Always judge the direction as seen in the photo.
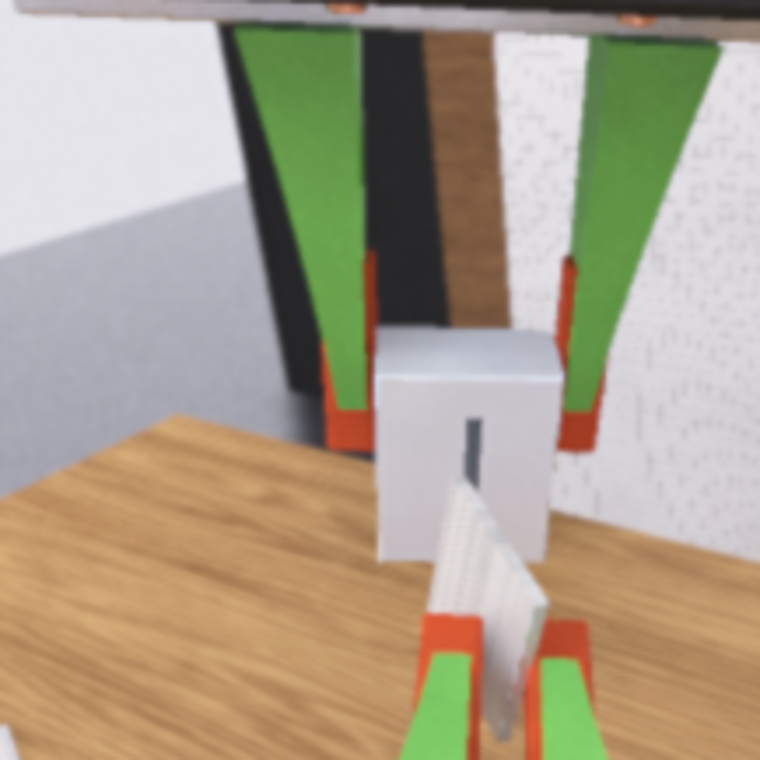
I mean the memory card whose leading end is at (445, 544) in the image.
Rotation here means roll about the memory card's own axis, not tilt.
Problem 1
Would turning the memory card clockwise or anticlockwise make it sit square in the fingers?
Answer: anticlockwise

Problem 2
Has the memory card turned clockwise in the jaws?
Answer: yes
